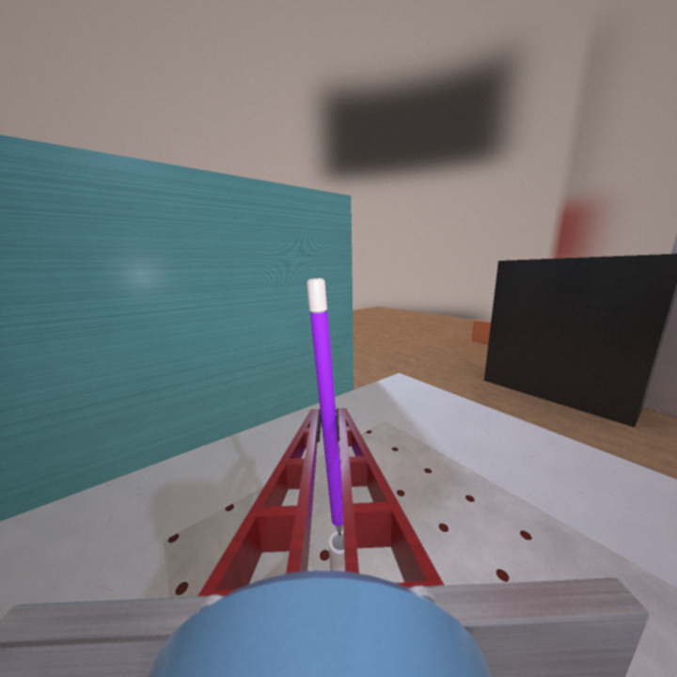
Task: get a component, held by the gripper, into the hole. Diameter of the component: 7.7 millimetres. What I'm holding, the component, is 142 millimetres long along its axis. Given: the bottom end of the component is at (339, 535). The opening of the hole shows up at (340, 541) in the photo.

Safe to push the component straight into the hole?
No. Tilt the component's upper end 3° right, pivoting on its bottom. Then push it straight in.
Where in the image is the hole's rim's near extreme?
(340, 550)
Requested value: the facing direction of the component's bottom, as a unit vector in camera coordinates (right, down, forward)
[0.07, 0.96, 0.26]
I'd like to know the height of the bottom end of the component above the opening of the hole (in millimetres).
5 mm
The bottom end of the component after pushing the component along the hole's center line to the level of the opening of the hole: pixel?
(340, 541)
